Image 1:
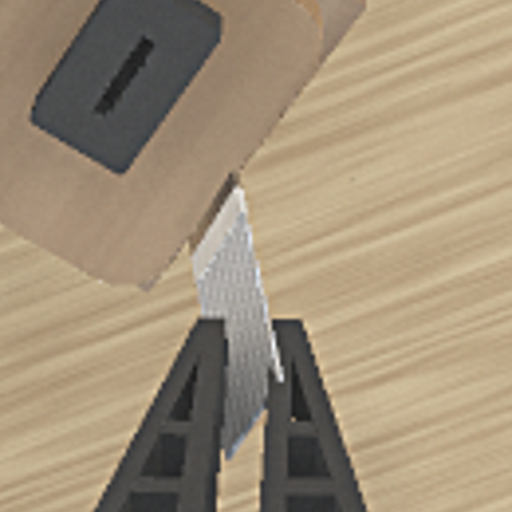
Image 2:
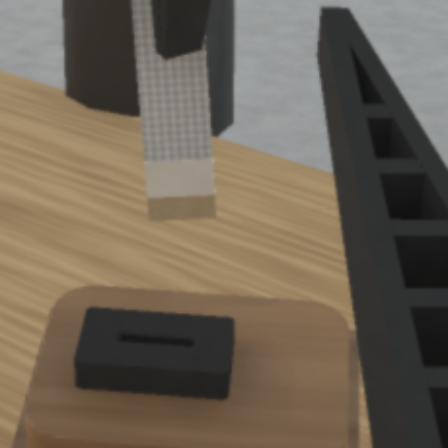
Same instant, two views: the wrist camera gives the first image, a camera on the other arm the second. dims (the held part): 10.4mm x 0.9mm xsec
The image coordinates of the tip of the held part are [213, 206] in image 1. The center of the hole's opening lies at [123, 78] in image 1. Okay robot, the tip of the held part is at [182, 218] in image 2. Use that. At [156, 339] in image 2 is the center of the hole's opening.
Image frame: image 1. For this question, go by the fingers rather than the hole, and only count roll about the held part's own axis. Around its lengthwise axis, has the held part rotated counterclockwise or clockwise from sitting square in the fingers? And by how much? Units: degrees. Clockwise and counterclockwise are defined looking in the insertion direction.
Clockwise, 31 deg
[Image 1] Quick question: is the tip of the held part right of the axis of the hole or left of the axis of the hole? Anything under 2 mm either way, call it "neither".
Right
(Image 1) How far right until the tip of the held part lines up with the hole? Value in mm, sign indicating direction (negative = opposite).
-13
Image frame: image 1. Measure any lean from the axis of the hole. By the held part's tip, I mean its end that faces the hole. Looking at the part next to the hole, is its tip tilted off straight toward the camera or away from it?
Its tip is tilted off away from the camera.
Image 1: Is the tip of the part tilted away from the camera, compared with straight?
Yes
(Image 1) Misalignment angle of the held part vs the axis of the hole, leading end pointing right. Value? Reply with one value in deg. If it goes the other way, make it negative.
-8
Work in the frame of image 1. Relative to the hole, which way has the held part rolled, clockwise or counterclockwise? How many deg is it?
Counterclockwise, 4 deg
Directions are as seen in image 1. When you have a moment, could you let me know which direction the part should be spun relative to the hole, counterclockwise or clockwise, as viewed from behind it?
Clockwise
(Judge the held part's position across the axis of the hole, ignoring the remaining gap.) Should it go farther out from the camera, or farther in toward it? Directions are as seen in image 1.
Farther in toward the camera, 8 mm.
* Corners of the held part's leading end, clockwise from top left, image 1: [232, 169], [239, 172], [195, 243], [188, 240]
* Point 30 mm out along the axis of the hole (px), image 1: [95, 205]
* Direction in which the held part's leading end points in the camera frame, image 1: [-0.16, -0.57, 0.81]
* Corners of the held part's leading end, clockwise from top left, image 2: [149, 218], [216, 215], [216, 218], [148, 221]
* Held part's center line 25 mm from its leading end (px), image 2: [171, 67]
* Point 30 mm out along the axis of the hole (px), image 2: [158, 168]
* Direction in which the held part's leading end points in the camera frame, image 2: [0.07, 0.93, 0.35]
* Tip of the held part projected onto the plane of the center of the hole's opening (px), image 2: [181, 281]
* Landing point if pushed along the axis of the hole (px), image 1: [218, 158]
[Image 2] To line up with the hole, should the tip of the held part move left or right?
Left
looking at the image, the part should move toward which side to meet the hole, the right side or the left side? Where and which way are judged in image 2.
the left side
